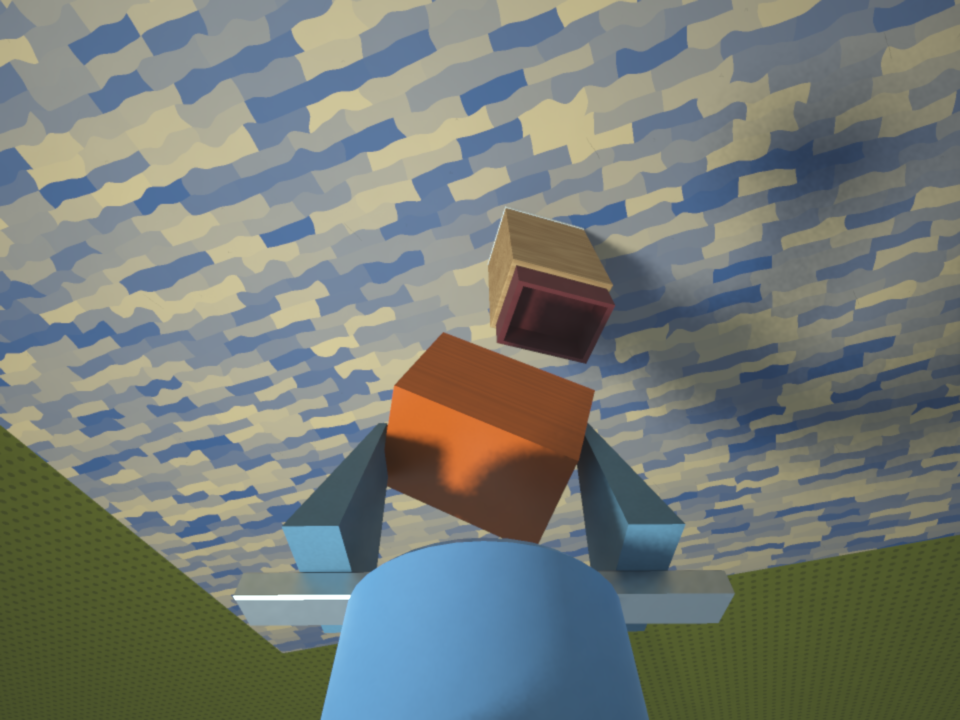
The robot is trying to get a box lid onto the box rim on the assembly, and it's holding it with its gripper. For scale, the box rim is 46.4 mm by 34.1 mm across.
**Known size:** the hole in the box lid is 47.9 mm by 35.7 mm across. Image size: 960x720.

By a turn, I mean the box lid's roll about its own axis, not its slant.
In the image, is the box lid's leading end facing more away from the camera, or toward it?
Away
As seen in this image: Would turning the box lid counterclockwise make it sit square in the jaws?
Yes
